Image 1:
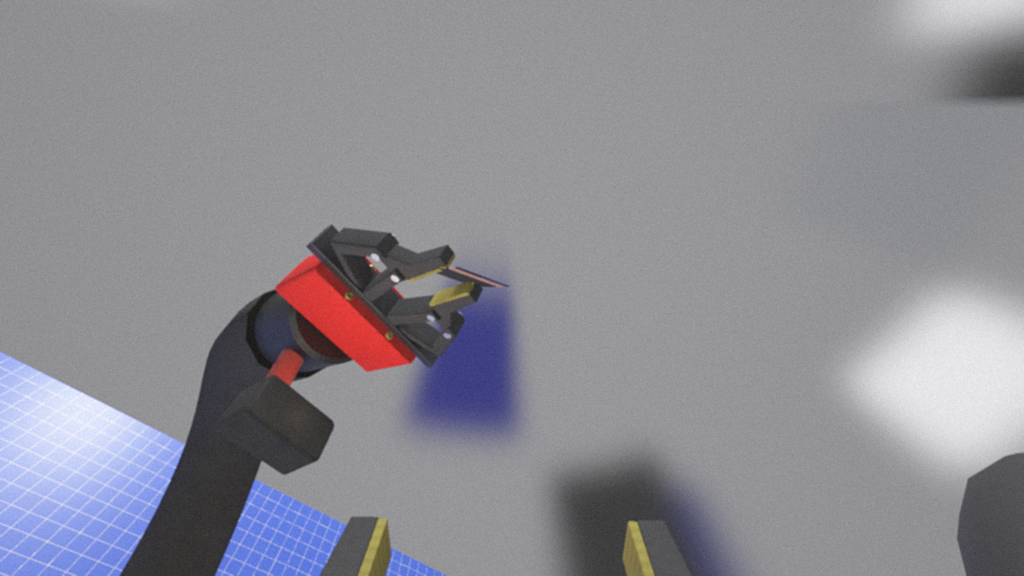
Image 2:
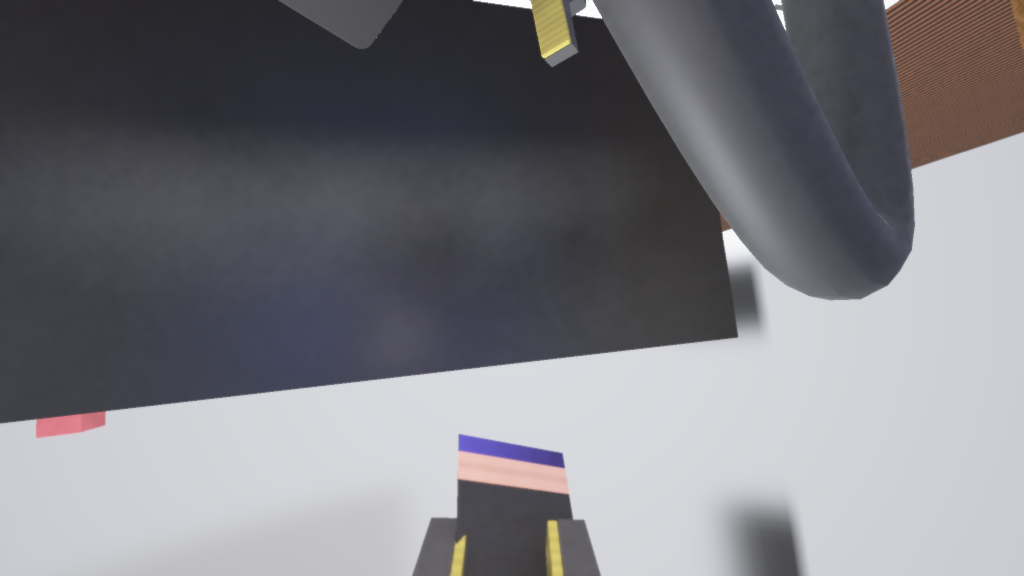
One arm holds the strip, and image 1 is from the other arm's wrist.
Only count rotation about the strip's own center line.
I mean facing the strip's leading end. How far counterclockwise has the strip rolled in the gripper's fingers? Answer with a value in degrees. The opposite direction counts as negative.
28.6
